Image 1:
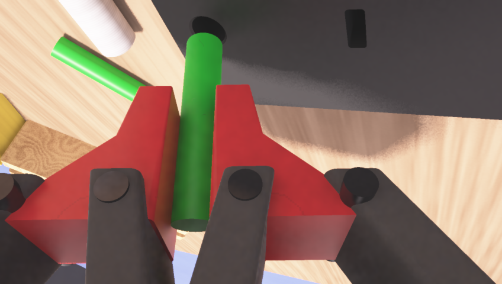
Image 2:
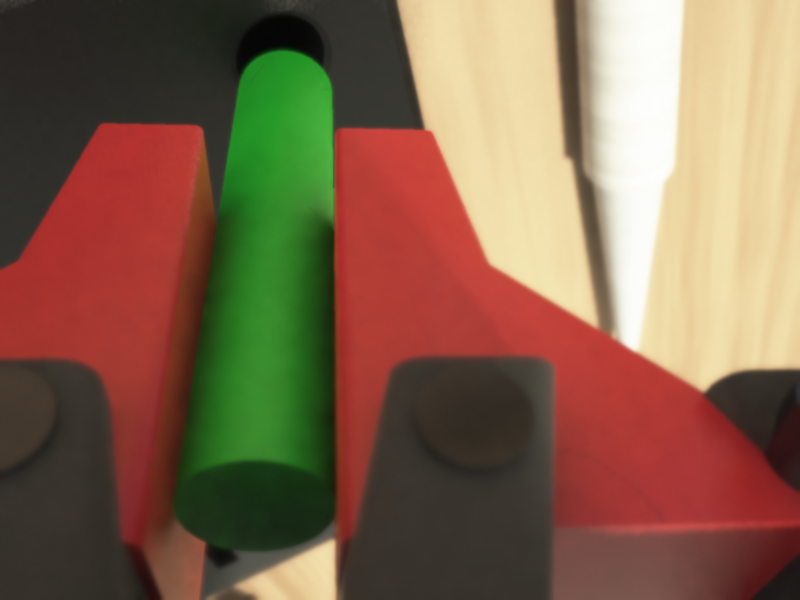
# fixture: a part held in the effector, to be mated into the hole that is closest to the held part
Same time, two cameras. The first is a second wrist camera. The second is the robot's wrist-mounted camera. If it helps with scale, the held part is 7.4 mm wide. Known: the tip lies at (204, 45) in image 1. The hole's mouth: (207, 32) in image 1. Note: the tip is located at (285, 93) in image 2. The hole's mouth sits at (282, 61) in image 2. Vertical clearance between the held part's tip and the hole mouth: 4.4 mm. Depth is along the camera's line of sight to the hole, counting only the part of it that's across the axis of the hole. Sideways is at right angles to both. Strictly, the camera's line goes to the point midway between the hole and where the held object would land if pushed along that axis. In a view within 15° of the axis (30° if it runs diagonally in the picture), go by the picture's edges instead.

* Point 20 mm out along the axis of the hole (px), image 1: (172, 104)
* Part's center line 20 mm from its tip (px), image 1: (199, 127)
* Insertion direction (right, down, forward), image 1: [0.29, -0.84, 0.47]
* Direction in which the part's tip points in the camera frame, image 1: [-0.01, -0.88, 0.48]
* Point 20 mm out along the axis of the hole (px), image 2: (361, 197)
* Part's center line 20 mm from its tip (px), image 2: (274, 251)
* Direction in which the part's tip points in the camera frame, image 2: [-0.07, -0.68, 0.73]
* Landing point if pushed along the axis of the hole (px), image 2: (271, 68)
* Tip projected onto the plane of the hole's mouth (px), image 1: (211, 31)
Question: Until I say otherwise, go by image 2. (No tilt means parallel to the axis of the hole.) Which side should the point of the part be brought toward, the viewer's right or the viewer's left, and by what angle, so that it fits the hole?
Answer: The viewer's left, 15°
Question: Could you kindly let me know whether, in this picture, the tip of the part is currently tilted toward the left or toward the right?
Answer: The tip is tilted toward the right.
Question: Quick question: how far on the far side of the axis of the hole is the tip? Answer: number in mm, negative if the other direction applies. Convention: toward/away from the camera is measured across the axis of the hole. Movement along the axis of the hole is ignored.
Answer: 0
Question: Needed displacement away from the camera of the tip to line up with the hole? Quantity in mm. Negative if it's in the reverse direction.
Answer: 0
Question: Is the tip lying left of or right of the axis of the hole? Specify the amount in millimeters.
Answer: 1 mm left
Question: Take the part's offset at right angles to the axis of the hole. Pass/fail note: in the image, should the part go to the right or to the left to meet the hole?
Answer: To the right
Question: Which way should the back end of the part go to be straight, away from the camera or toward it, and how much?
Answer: Away from the camera, 8 degrees.
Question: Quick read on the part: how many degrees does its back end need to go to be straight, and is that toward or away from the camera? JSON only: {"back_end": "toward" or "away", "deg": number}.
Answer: {"back_end": "away", "deg": 8}
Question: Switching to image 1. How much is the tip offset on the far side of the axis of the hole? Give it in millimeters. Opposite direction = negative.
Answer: -1
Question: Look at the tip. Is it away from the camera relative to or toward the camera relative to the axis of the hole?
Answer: Toward
